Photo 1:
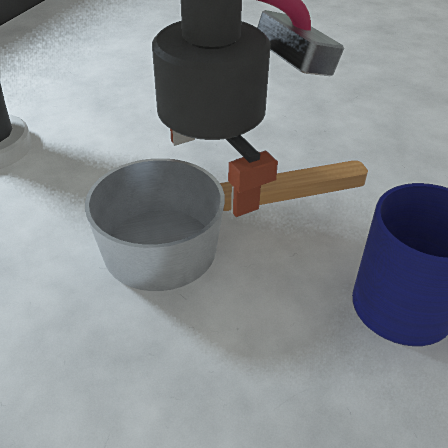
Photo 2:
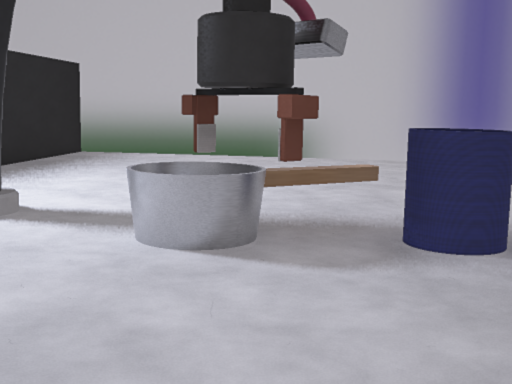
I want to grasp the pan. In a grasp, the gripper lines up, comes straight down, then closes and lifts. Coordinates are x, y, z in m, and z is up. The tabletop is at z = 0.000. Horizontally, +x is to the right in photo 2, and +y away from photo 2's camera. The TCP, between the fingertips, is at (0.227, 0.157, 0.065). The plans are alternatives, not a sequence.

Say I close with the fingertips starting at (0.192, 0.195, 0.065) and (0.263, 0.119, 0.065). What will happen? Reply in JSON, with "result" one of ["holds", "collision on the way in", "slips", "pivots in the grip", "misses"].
{"result": "misses"}

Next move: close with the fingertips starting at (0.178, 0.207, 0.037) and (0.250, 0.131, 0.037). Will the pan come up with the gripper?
No.

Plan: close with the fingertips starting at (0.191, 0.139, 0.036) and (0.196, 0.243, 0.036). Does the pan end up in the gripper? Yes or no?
Yes

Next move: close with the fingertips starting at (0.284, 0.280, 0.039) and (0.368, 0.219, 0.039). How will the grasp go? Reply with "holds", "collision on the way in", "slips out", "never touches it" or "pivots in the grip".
slips out

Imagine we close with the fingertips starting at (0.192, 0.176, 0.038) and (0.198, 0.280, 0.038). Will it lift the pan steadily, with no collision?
No

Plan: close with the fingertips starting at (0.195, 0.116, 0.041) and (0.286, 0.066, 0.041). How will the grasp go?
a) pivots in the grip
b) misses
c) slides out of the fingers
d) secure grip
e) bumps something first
d

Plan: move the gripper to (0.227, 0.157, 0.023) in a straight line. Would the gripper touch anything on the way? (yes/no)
no
